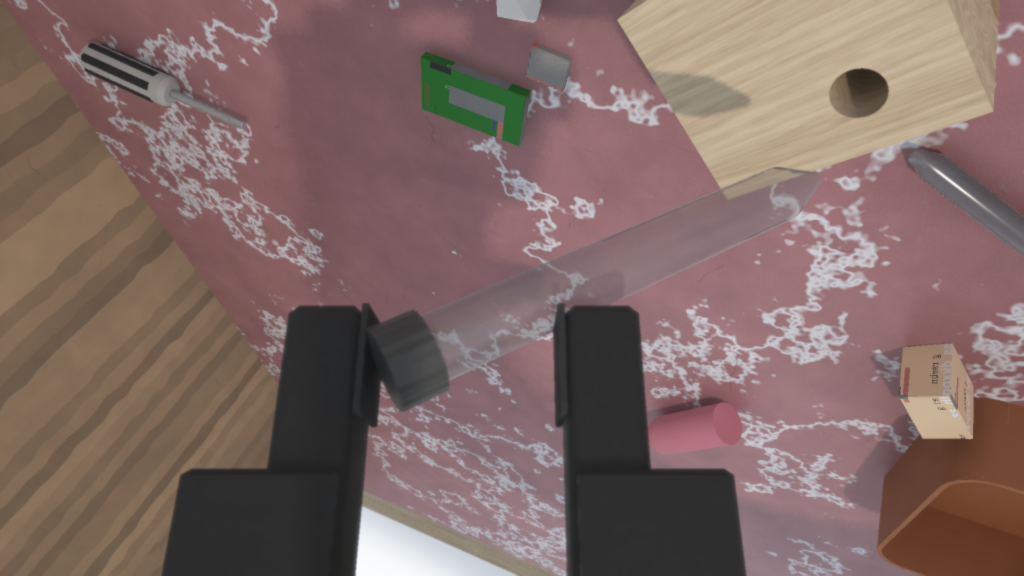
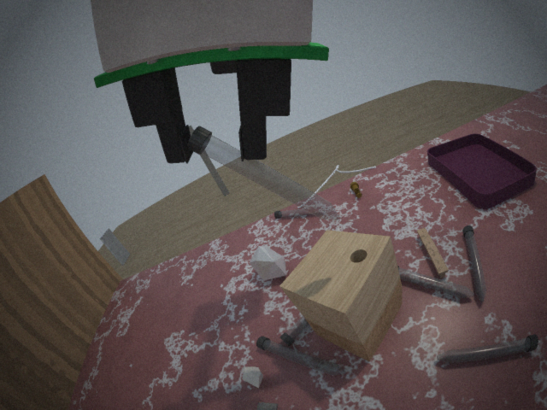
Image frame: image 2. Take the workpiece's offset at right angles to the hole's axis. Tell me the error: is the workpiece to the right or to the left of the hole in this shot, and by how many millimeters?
To the left, 2.6 millimeters

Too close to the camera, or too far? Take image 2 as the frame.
Too close.

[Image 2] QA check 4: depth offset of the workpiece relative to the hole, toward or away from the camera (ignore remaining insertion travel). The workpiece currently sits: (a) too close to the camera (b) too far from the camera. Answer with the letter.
a

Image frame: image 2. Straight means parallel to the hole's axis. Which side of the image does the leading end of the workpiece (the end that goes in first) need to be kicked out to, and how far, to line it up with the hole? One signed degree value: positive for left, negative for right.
31°

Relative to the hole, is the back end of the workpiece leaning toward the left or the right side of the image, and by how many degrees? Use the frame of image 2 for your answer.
Toward the left side, 31 degrees
